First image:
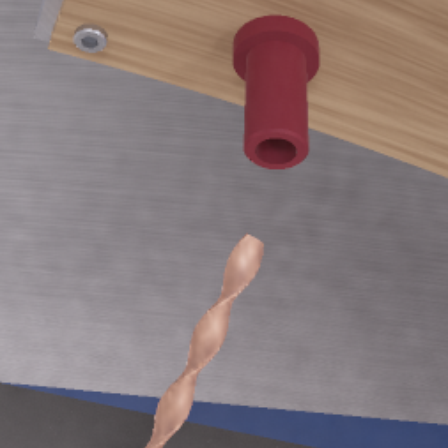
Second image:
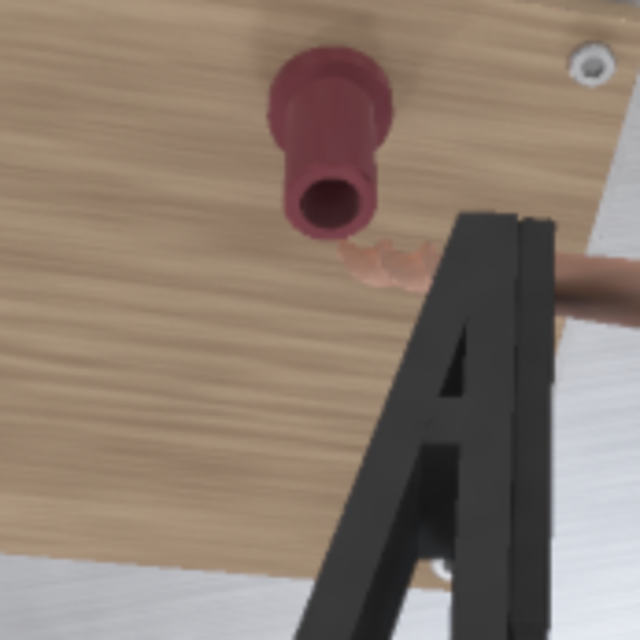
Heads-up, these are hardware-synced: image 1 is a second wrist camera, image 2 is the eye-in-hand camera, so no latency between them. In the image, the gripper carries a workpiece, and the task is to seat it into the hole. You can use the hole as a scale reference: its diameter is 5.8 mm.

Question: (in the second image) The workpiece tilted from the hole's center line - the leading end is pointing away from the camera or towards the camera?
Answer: Away

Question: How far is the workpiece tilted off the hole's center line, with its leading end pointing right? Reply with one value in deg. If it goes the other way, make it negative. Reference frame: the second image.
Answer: -18

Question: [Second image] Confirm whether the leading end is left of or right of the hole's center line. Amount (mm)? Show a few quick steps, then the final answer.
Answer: Leading end at (354, 258), hole at (330, 203)
Gap along the axis ≈ 13.3 mm
Pushed straight in, it lands at (352, 180)
Its miss has a component of 22.1 px right
Scale that way ≈ 10.67 px/mm
Offset = 22.1 / 10.67 = 2.1 mm
Answer: 2.1 mm right

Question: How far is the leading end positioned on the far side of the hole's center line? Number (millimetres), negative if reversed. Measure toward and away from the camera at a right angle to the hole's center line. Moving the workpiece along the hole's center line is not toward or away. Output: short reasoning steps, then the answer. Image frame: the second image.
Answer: The second image: leading end at (354, 258), hole at (330, 203)
The first image: leading end at (255, 239), hole at (276, 151)
Let g be the gap along the axis, d the offset away from the second image's camera, and s the offset to the right in the second image
s ≈ 2.1 mm
In the second image it looks 4.8 mm out along the axis: 0.52 g + 0.85 d - 0.01 s = 4.8
In the first image it looks 11.5 mm out along the axis: 0.78 g - 0.61 d - 0.15 s = 11.5
Solving: g = 13.2 mm, d = -2.4 mm
Answer: -2.4
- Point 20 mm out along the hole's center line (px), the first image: (274, 276)
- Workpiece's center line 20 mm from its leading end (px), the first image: (189, 376)
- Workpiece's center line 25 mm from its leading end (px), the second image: (456, 271)
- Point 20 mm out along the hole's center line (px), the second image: (330, 327)
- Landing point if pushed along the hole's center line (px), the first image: (257, 159)
